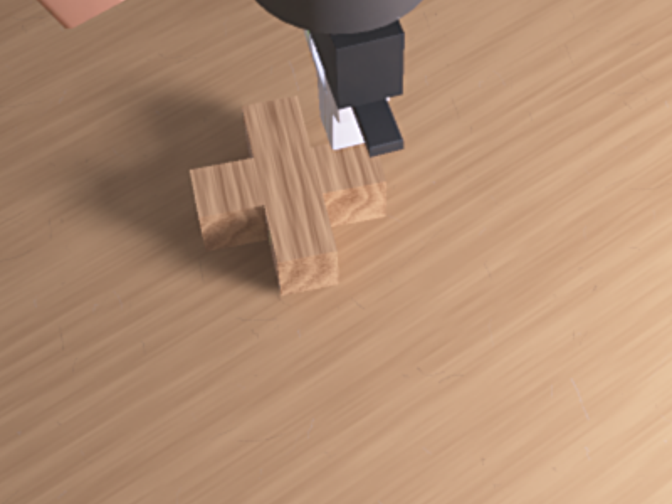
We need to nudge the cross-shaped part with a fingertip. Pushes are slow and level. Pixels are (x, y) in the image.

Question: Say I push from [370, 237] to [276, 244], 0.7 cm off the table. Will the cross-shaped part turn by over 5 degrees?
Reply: Yes
